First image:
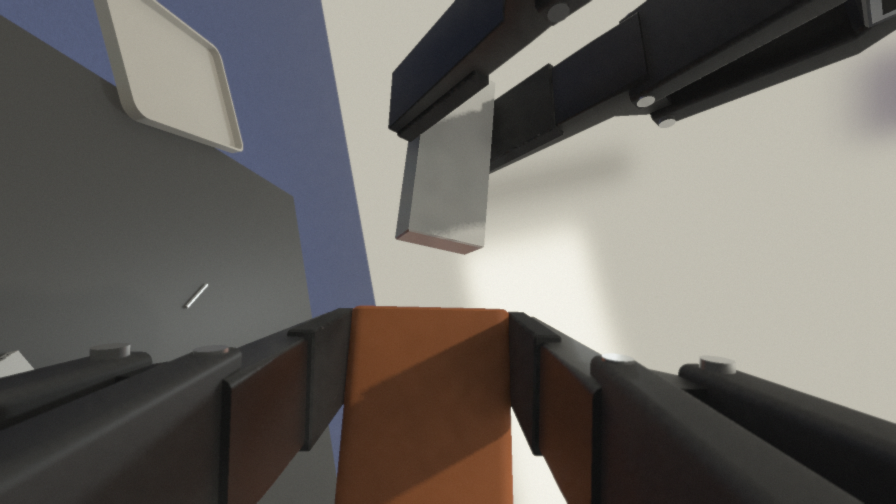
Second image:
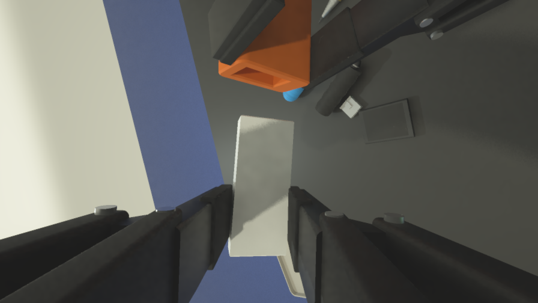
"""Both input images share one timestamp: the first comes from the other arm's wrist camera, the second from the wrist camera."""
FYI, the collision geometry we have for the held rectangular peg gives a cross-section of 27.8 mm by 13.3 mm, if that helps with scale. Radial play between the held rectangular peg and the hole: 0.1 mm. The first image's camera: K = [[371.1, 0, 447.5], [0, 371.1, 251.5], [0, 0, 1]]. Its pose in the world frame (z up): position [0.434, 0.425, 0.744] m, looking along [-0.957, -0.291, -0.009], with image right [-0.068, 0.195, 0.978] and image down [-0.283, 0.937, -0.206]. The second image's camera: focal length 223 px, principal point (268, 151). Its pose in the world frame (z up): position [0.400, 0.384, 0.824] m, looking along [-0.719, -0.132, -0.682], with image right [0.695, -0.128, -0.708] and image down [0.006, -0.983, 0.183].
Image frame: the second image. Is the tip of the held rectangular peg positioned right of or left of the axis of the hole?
right
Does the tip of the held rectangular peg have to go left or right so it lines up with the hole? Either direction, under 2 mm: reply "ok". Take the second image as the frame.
left
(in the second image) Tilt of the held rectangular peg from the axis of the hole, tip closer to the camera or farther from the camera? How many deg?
farther, 3°
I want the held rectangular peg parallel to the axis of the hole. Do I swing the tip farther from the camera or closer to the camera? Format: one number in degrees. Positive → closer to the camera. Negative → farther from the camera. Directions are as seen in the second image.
+3
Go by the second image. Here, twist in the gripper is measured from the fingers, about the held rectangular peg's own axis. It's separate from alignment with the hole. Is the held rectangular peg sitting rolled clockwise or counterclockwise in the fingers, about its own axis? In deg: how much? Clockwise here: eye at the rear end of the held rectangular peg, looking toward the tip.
clockwise, 13°
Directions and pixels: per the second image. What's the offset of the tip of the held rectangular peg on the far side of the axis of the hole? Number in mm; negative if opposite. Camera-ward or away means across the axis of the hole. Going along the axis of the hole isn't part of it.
-1.4
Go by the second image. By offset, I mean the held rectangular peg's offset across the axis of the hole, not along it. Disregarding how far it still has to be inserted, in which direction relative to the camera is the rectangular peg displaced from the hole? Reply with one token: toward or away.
toward
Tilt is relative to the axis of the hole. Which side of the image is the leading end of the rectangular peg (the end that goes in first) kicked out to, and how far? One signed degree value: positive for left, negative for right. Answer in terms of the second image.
-2°
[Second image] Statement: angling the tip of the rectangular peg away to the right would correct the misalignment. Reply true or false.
false
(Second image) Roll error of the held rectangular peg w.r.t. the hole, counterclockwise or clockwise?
counterclockwise
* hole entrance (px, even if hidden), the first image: (441, 312)
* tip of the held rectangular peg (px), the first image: (439, 244)
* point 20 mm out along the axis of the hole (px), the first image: (442, 254)
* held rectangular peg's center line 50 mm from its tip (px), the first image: (452, 117)
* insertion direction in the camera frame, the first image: [-0.02, 0.96, -0.28]
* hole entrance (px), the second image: (261, 78)
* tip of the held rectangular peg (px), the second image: (265, 120)
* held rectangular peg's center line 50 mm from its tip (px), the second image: (258, 215)
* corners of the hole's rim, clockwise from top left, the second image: (232, 75), (247, 68), (288, 81), (273, 87)
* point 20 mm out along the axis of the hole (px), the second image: (260, 115)
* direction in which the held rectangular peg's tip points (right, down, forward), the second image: [0.07, -0.99, 0.08]
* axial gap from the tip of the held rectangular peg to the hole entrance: 22.9 mm
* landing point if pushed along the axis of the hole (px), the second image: (266, 77)
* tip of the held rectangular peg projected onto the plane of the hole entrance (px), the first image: (437, 311)
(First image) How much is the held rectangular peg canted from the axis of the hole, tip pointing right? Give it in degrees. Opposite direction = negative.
-4
